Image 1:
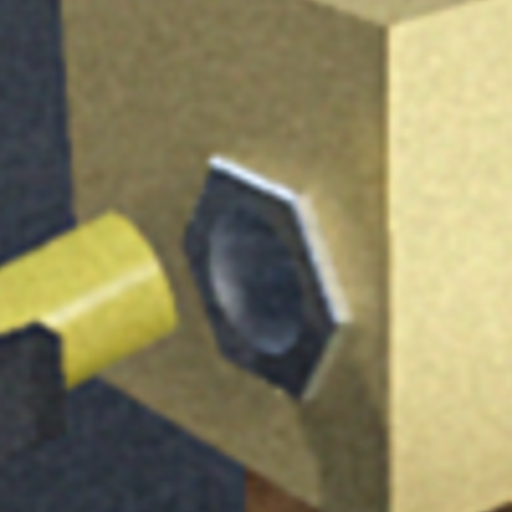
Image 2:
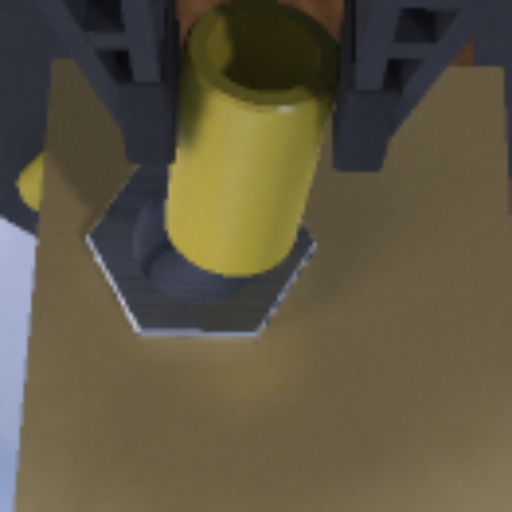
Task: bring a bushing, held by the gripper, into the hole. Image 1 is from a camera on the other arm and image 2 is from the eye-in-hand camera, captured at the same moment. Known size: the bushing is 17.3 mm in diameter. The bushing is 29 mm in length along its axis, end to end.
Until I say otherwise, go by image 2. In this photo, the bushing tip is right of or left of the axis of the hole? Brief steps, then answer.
Leading end at (231, 221), hole at (201, 238)
Gap along the axis ≈ 15.1 mm
Pushed straight in, it lands at (231, 266)
Its miss has a component of 29.4 px right
Scale that way ≈ 6.93 px/mm
Offset = 29.4 / 6.93 = 4.2 mm
Answer: Right
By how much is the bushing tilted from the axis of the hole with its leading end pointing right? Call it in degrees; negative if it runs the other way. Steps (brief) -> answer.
Leading end at (231, 221)
20 mm back along its center line: (252, 113)
If it were straight, that would be at (231, 145)
The difference has a component of 22.8 px right
At about 8.78 px/mm, that's 22.8 / 8.78 = 2.6 mm
Its back end leans asin(2.6 / 20) = 7° that way, so its leading end points left
Answer: -7
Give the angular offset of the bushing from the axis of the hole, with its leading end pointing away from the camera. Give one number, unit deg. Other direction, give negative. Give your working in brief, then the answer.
If it were straight, the bushing would be seen about 25° from end-on
It's seen about 39° from end-on
Its back end leans 39 - 25 = 14° farther from the camera, so its leading end points closer to the camera
Answer: -14
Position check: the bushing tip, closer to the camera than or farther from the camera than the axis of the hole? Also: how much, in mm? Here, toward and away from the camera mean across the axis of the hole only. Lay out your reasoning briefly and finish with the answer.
Image 2: leading end at (231, 221), hole at (201, 238)
Image 1: leading end at (138, 273), hole at (255, 281)
Let g be the gap along the axis, d the offset away from image 2's camera, and s the offset to the right in image 2
s ≈ 4.2 mm
In image 2 it looks 2.0 mm out along the axis: 0.41 g + 0.91 d - 0.03 s = 2.0
In image 1 it looks 13.6 mm out along the axis: 0.84 g + 0.25 d + 0.49 s = 13.6
Solving: g = 15.1 mm, d = -4.5 mm
Answer: Closer, 4.5 mm
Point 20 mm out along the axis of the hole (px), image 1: (129, 326)
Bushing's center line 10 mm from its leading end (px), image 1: (72, 308)
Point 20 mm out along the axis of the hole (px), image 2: (196, 173)
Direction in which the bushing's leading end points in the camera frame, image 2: [-0.12, 0.50, 0.86]
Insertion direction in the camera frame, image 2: [0.01, 0.30, 0.95]
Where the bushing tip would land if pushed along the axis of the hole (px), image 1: (232, 240)
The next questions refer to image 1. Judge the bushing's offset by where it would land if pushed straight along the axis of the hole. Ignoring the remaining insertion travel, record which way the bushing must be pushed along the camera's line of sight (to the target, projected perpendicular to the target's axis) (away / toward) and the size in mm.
Toward, 1.8 mm
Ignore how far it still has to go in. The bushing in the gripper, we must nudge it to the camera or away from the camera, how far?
To the camera, 1.8 mm.
